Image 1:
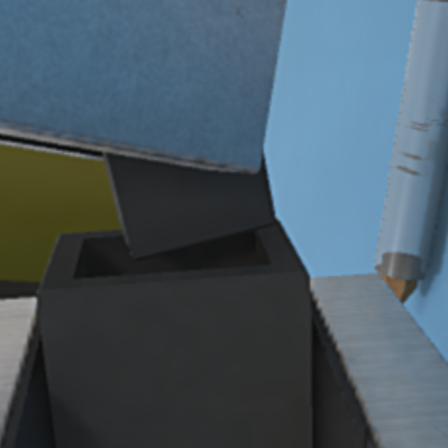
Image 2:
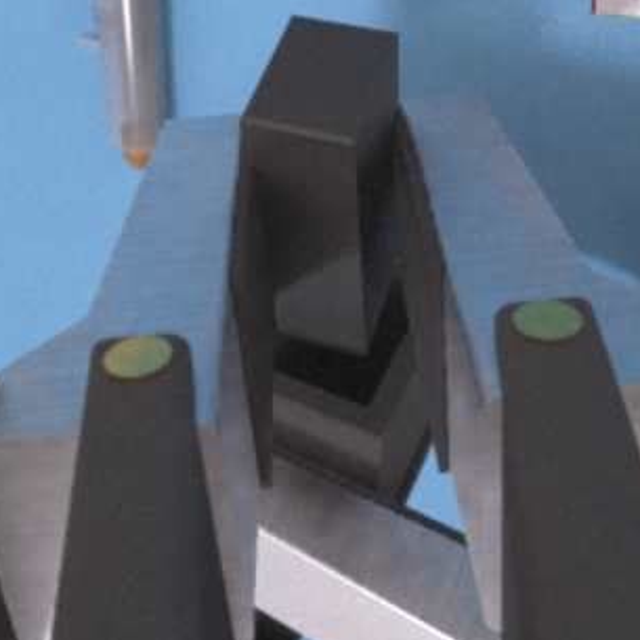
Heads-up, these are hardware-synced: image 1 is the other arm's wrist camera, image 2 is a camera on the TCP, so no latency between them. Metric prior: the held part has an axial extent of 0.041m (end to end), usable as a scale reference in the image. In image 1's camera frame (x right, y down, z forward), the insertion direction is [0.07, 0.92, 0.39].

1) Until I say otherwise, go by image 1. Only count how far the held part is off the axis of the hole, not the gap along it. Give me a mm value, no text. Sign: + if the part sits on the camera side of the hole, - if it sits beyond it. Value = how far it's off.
-1.6
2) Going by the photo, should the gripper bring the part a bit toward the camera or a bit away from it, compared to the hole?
A bit toward the camera, 1.6 mm.
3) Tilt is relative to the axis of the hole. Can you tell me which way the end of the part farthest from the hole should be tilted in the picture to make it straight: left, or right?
Right
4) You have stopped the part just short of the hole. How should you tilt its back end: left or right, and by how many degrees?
Right, 8.9°
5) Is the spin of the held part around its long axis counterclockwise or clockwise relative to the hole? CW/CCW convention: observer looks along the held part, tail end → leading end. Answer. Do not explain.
Counterclockwise
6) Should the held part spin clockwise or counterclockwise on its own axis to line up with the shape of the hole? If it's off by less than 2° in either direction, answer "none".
Clockwise
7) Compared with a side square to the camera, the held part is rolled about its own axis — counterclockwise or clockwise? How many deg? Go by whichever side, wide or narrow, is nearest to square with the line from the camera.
Counterclockwise, 6.6°
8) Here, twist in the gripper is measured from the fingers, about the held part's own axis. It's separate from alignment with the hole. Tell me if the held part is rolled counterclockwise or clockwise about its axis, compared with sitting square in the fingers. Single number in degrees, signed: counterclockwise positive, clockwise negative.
-21.8
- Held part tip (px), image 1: (197,232)
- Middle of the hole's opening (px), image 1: (170,250)
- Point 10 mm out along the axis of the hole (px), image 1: (164,159)
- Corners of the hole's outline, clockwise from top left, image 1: (83,238), (255,226), (272,264), (72,279)
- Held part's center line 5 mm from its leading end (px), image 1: (187,189)
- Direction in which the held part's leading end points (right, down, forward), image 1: [0.22, 0.90, 0.38]
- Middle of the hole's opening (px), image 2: (341,324)
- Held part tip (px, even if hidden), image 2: (340,296)
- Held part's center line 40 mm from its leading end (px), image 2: (321,80)
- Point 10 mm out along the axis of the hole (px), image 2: (343,272)
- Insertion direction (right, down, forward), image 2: [-0.01, 0.73, 0.68]
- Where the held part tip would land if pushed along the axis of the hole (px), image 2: (340,303)
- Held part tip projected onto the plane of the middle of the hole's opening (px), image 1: (197,245)
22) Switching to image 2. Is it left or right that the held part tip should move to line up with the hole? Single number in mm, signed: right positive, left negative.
0.2
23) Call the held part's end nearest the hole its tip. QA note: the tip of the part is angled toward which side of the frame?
Right
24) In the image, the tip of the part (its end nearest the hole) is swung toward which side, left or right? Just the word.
right
